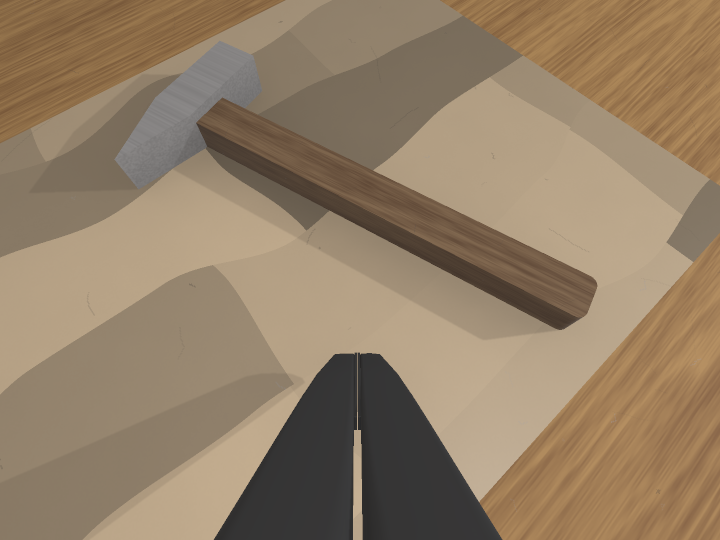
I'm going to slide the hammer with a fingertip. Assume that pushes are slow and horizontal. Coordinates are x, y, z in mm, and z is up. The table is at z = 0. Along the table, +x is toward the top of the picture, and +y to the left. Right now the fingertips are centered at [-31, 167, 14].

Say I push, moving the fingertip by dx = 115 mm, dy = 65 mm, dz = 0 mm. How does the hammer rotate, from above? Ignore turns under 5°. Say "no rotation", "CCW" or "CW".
CCW

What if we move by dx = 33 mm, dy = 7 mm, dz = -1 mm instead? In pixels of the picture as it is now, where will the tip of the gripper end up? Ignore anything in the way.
[340, 278]

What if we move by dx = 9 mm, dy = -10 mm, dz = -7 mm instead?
[383, 338]
